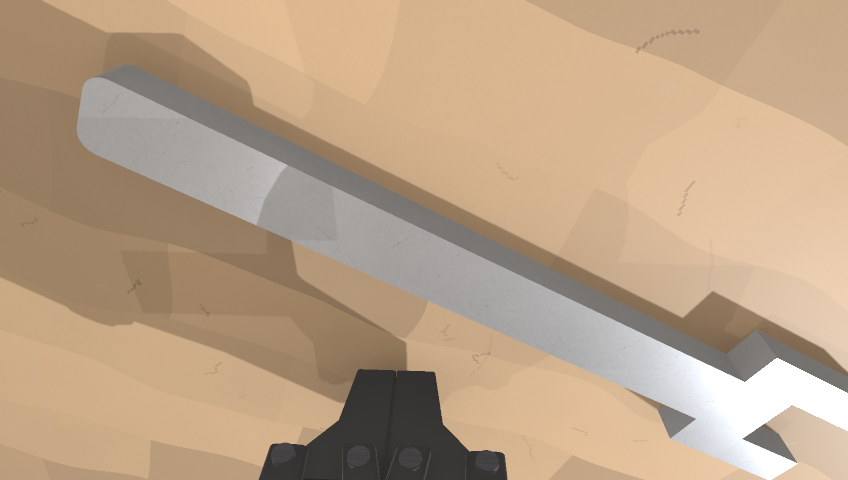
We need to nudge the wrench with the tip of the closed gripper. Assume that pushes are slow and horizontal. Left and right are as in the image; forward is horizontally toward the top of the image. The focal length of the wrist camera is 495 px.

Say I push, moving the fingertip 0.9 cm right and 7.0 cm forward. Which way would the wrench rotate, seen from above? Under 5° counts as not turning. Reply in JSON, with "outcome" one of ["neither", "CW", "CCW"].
{"outcome": "CW"}

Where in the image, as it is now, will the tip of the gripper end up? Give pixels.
(434, 143)

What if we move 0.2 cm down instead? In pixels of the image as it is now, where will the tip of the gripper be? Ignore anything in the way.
(398, 395)

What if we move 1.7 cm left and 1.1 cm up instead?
(320, 436)

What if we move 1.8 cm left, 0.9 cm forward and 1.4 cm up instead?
(310, 422)
